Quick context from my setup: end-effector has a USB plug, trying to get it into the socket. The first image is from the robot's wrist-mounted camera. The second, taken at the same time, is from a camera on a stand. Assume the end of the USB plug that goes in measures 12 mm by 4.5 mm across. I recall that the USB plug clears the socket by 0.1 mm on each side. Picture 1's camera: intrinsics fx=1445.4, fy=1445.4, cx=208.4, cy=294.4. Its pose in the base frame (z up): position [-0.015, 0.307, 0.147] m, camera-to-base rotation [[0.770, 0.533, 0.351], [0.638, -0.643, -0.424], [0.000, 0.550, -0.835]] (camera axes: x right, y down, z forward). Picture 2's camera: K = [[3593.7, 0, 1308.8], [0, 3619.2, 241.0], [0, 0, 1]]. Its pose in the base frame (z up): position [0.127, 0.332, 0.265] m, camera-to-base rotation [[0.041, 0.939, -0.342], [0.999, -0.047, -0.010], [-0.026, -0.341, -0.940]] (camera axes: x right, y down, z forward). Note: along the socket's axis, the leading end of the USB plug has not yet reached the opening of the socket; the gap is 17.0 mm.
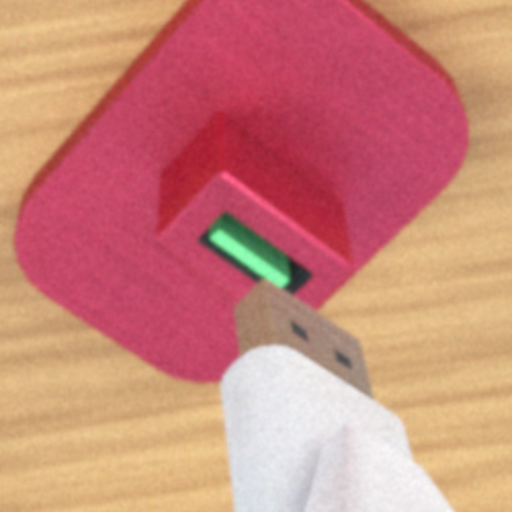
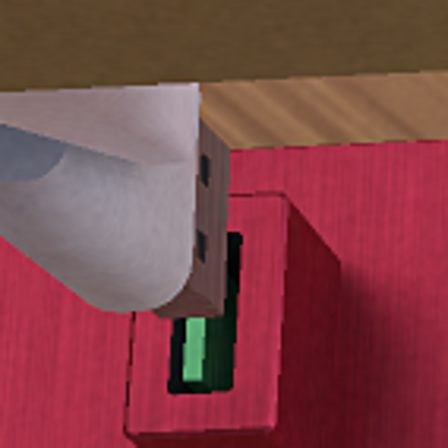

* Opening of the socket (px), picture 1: (255, 257)
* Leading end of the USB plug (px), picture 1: (297, 323)
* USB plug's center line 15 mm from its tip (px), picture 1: (317, 430)
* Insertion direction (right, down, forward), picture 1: [0.00, -0.55, 0.83]
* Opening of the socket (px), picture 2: (205, 312)
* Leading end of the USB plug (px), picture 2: (195, 233)
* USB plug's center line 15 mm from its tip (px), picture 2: (123, 168)
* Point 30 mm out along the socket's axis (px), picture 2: (59, 162)
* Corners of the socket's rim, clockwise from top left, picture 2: (178, 234), (243, 231), (232, 392), (166, 395)
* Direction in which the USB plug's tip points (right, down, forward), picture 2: [0.01, 0.27, 0.96]
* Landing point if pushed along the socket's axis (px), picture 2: (269, 314)
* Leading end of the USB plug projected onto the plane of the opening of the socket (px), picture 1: (288, 229)

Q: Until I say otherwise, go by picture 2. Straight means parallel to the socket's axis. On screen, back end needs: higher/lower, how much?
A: Higher, 4°

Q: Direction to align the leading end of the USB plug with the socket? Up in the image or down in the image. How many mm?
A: Up, 0.1 mm

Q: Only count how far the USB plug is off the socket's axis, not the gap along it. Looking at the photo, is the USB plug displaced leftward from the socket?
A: No

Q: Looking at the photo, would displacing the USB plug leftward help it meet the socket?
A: Yes
